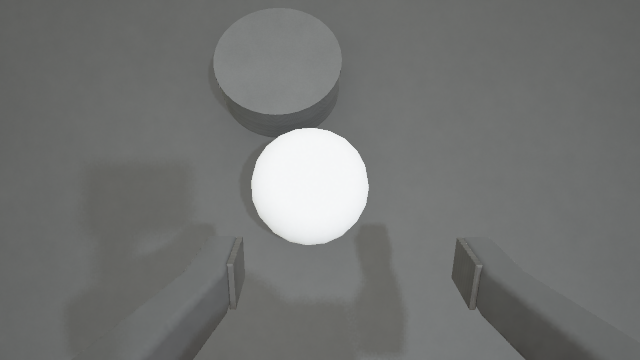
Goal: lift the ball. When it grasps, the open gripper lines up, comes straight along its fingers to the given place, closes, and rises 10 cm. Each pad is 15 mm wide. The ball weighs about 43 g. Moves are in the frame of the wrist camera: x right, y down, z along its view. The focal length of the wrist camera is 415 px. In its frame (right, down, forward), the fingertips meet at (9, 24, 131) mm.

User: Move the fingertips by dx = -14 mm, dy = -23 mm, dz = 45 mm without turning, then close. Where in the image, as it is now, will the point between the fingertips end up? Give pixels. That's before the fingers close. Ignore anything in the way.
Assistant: (308, 182)

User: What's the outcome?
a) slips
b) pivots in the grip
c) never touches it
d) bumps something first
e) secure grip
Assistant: e
